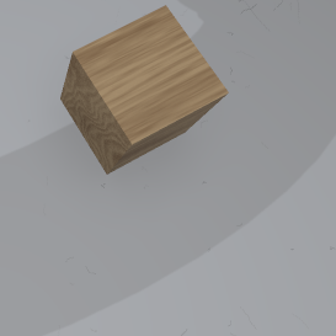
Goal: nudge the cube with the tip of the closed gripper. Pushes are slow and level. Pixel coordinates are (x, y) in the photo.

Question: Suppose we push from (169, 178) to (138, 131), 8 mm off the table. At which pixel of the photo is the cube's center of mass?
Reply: (134, 96)

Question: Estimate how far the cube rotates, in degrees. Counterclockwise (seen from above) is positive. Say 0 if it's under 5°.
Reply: 0
